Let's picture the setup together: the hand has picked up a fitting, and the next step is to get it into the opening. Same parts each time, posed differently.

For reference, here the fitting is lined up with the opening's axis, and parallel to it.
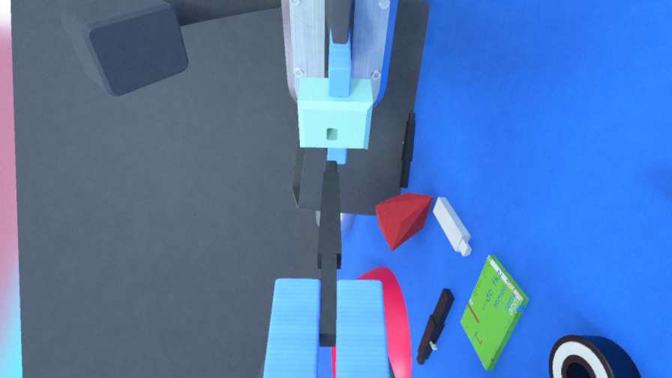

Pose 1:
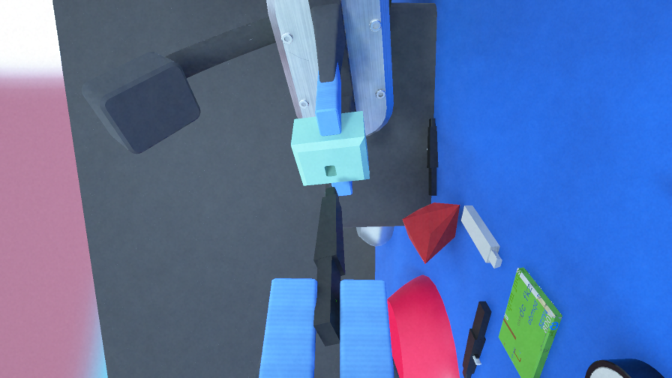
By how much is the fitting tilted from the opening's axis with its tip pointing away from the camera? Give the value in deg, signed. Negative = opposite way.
15
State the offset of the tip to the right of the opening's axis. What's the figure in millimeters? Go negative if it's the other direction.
1
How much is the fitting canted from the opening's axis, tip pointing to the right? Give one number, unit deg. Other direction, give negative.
1
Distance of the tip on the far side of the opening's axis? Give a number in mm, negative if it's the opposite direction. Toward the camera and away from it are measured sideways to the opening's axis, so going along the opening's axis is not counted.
1
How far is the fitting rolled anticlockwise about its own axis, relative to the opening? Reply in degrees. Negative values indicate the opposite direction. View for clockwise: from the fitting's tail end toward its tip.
10
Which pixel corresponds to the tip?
(332, 193)
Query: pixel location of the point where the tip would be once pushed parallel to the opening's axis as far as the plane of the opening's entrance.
(332, 173)
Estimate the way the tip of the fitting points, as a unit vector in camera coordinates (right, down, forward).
[0.01, -0.54, 0.84]
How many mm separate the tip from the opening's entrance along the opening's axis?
9 mm

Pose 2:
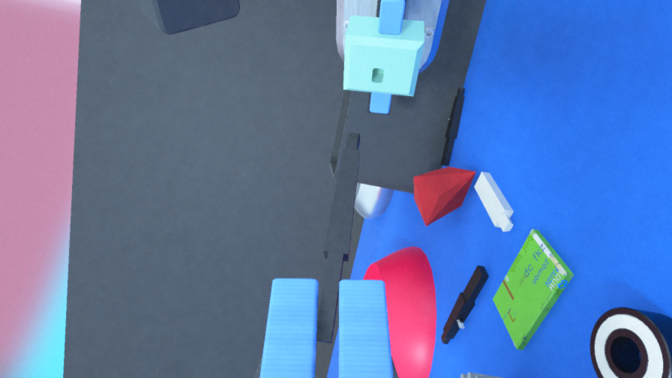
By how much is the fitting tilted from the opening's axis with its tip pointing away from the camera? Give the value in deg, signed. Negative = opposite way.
-17
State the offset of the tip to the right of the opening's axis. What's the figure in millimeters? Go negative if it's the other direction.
-4
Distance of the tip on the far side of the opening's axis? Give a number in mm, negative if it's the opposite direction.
3
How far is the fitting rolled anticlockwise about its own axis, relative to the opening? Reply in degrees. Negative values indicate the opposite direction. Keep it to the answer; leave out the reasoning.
0
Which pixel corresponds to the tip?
(354, 137)
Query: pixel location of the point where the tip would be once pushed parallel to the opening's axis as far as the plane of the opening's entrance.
(363, 82)
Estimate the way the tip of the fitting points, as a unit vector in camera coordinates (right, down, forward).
[0.15, -0.90, 0.41]
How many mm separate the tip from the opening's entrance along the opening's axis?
29 mm

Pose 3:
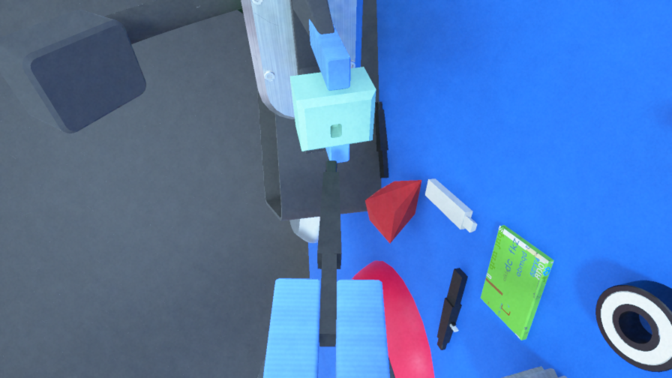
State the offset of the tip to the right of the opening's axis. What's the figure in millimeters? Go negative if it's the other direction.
-5
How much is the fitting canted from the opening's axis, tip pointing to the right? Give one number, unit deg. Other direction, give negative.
13
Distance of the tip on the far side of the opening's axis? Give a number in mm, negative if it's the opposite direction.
6
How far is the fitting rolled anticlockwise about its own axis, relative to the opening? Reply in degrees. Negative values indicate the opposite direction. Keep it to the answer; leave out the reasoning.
-2
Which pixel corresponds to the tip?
(331, 165)
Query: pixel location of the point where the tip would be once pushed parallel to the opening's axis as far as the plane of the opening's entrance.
(325, 148)
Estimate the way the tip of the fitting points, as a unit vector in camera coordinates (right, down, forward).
[0.01, -0.73, 0.68]
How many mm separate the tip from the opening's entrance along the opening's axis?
9 mm

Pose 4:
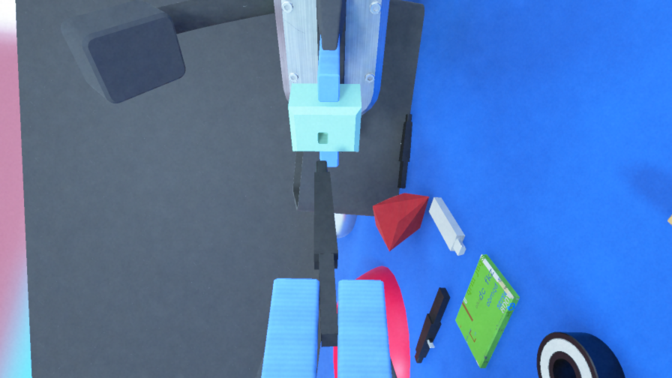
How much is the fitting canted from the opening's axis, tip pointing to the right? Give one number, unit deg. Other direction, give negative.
-4
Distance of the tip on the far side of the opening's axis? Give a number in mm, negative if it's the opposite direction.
-3
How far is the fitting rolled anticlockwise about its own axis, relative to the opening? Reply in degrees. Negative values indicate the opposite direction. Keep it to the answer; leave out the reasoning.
-1
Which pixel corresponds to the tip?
(321, 166)
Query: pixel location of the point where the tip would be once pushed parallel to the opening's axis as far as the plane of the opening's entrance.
(323, 131)
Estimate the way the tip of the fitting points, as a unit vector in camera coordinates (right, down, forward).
[-0.06, -0.73, 0.68]
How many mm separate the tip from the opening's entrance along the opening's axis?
18 mm

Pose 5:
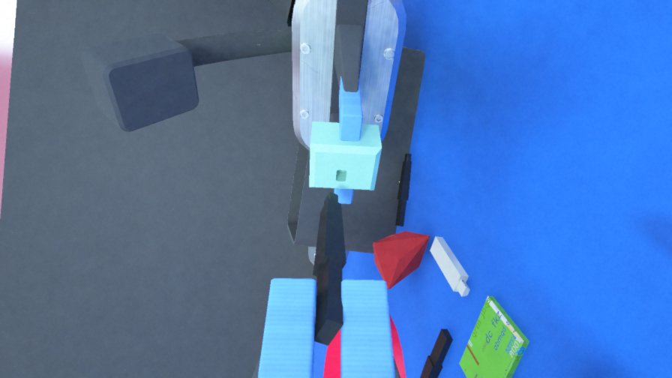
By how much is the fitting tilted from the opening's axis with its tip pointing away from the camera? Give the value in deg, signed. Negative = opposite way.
13
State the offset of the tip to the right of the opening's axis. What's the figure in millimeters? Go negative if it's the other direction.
-4
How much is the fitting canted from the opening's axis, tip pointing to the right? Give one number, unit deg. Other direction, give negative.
0
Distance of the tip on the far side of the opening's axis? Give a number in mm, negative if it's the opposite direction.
0
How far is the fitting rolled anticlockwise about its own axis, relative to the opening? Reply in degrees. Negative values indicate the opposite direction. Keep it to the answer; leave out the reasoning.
-22
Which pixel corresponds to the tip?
(330, 198)
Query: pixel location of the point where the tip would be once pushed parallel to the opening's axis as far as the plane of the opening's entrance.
(331, 176)
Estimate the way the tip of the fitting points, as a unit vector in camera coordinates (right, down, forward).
[0.00, -0.49, 0.87]
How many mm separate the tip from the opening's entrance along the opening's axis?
12 mm

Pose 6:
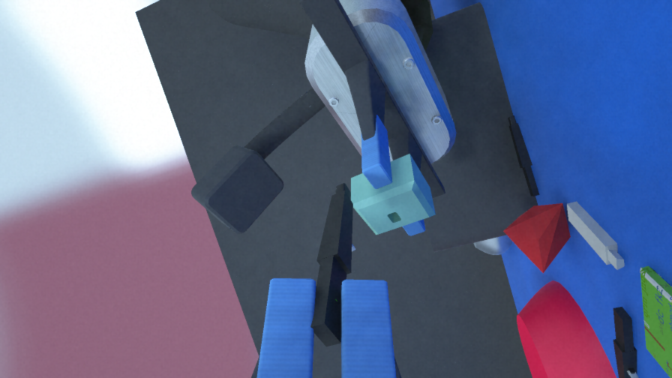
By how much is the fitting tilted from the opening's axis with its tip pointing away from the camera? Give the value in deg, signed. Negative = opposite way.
11
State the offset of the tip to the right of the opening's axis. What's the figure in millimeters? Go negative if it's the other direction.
-17
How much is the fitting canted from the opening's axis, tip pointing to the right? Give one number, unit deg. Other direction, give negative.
2
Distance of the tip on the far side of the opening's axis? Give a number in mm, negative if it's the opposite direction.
-18
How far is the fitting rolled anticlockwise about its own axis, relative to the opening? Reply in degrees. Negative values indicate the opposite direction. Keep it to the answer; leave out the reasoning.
-2
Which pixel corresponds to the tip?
(343, 189)
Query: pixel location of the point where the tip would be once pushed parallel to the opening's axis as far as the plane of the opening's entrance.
(343, 184)
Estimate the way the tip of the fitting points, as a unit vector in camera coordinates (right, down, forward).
[0.09, -0.56, 0.82]
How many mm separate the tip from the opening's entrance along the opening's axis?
2 mm

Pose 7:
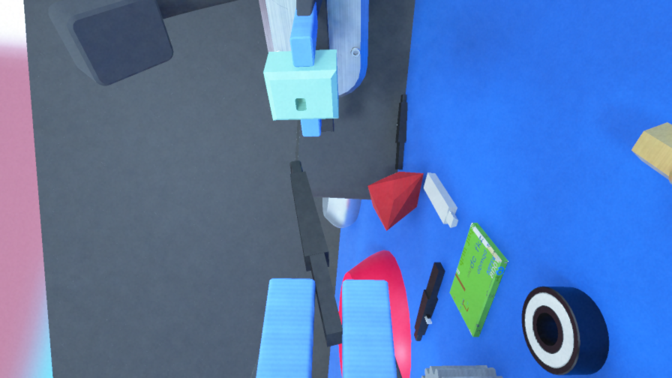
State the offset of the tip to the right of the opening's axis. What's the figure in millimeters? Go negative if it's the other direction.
1
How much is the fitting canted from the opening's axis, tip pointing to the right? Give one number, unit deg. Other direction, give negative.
-13
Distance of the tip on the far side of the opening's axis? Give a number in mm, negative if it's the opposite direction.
4
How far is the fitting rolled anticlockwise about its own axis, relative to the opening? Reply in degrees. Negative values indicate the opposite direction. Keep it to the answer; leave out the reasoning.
-2
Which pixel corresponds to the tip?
(295, 166)
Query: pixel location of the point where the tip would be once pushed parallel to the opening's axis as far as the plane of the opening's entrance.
(301, 113)
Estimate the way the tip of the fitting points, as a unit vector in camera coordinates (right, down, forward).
[-0.23, -0.73, 0.65]
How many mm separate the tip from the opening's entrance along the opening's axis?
28 mm
